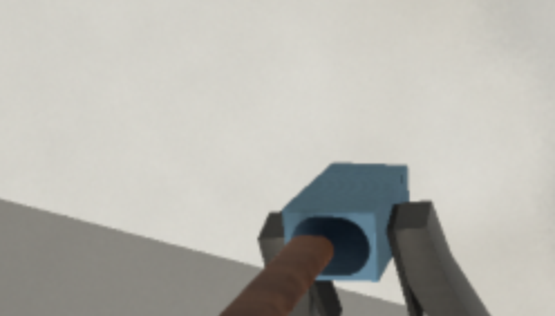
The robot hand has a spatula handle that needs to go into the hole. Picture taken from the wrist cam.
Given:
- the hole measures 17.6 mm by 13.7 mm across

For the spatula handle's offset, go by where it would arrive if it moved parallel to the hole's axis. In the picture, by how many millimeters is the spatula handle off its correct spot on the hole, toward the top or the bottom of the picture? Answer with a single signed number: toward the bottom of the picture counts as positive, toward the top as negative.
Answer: -1.1 mm
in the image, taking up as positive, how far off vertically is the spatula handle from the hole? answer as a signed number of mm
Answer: +1.1 mm
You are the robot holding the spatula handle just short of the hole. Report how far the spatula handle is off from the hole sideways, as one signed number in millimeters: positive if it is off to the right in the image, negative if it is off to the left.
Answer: -2.8 mm
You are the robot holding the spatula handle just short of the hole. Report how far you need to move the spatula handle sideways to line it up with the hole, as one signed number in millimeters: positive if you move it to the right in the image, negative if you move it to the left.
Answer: +2.8 mm
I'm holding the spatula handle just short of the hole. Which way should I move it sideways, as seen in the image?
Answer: Right.
